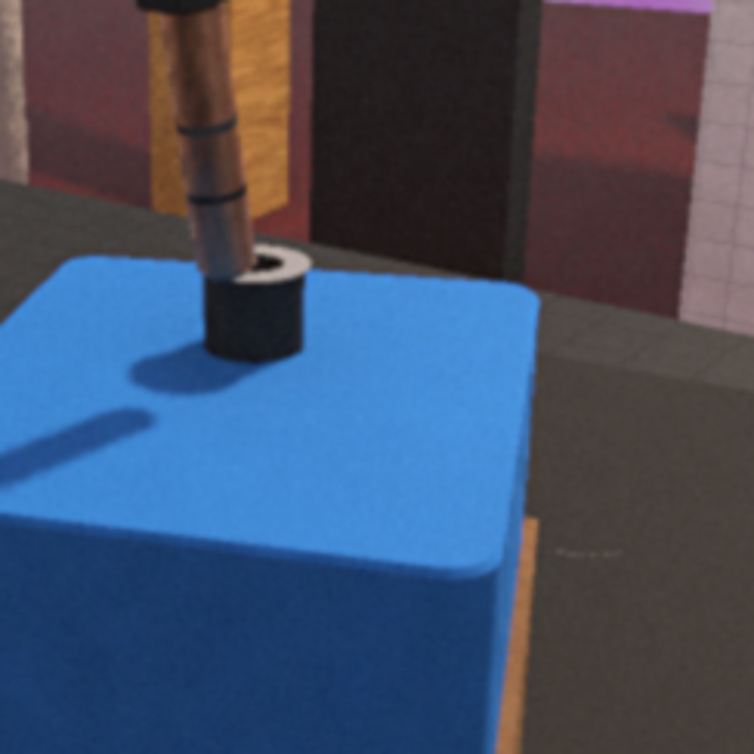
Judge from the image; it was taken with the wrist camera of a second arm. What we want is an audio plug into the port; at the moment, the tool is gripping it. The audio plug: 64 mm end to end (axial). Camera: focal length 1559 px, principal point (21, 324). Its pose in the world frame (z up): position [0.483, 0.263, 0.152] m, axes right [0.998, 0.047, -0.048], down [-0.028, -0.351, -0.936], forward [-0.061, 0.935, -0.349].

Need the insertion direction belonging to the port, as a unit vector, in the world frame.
[0.00, 0.00, -1.00]
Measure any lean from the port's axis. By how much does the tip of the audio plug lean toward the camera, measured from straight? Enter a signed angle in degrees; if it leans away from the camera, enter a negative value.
-5.5°
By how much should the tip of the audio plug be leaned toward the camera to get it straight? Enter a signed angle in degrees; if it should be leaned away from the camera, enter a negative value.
5.5°
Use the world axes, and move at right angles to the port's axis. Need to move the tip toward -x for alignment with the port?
no
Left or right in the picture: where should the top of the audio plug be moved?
Right
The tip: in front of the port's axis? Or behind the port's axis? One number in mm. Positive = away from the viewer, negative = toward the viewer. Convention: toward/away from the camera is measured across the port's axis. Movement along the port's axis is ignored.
-10
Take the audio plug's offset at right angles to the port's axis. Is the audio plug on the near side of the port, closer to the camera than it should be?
Yes
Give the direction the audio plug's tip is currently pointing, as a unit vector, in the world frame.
[0.13, 0.08, -0.99]
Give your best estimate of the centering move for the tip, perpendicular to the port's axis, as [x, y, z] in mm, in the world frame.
[3.7, 9.7, 0.0]
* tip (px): (227, 272)
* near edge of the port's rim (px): (254, 273)
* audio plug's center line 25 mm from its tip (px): (196, 45)
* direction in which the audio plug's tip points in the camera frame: [0.18, 0.89, 0.42]
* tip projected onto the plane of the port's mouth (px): (227, 292)
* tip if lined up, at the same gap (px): (253, 243)
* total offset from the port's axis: 10 mm
